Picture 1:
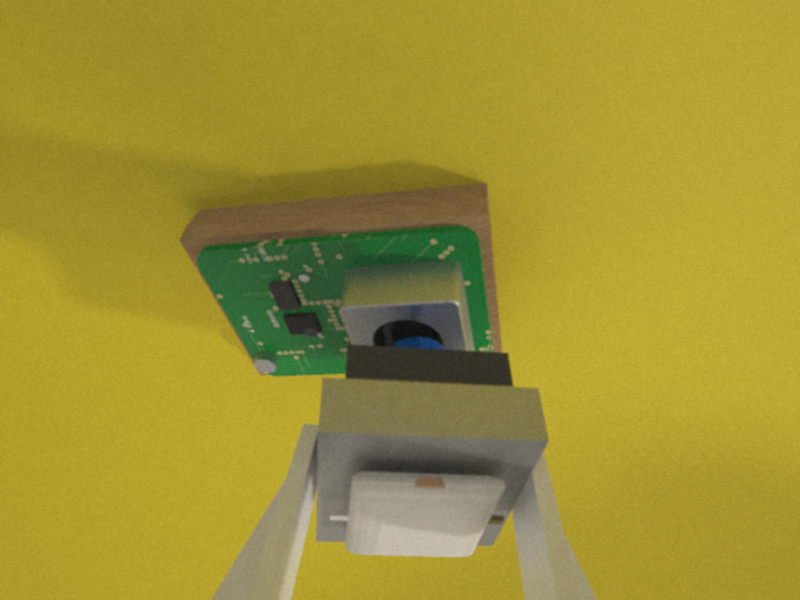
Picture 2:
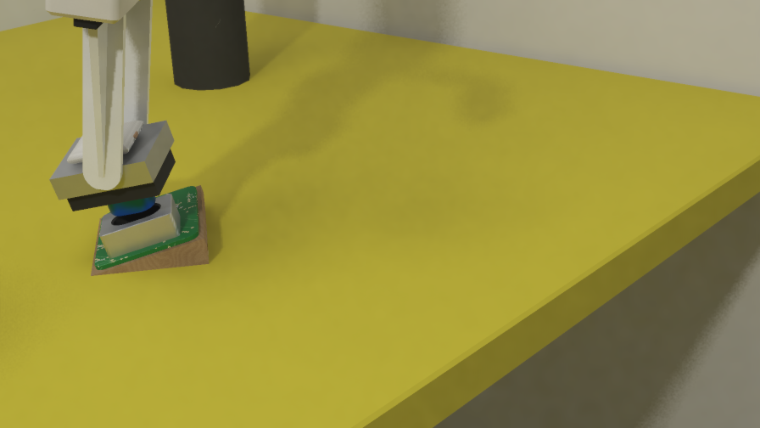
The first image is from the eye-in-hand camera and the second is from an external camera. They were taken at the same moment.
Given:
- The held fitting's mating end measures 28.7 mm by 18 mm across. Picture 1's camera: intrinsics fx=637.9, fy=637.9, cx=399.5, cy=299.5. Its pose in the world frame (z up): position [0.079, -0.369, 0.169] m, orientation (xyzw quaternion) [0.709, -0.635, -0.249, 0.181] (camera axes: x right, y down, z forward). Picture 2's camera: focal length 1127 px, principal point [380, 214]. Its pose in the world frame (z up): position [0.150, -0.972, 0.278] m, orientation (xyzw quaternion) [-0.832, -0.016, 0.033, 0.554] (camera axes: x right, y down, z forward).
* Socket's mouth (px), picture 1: [410, 353]
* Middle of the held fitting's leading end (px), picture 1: [413, 367]
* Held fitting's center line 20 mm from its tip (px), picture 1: [415, 427]
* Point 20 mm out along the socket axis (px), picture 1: [405, 412]
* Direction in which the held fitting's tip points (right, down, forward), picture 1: [-0.02, -0.74, 0.67]
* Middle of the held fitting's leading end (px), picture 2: [133, 206]
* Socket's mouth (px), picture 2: [136, 214]
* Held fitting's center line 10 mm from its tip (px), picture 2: [127, 192]
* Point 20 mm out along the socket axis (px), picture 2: [123, 184]
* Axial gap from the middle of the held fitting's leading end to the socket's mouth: 5.4 mm
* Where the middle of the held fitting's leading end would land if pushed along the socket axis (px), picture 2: [137, 214]
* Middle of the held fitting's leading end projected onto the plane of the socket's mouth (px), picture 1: [414, 351]

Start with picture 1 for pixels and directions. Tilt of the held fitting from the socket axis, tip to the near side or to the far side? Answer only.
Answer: Far side

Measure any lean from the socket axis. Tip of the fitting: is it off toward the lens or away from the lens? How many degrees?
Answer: Away from the lens, 2°

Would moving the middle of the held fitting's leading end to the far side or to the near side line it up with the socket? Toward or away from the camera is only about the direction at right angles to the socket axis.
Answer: Far side

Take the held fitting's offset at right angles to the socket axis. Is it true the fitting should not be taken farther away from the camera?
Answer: No

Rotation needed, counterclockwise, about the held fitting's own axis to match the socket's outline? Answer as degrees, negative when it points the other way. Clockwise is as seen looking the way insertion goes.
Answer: 16

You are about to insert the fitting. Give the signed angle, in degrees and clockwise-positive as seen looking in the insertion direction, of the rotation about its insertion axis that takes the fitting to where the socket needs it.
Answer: -16°

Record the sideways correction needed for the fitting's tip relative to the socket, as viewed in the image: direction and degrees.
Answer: Right, 5°

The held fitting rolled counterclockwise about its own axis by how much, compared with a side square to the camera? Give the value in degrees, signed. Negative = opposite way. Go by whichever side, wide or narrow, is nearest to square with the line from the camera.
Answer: -8

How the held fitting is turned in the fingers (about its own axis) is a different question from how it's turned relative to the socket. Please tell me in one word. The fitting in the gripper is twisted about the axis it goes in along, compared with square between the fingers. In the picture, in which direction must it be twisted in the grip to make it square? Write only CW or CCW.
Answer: CCW

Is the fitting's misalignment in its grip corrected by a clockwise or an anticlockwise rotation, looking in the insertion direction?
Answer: Anticlockwise

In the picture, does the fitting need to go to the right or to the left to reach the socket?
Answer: It needs to go to the left.

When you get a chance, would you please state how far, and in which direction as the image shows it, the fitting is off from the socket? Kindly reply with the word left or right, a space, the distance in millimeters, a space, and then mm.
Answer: right 1.1 mm
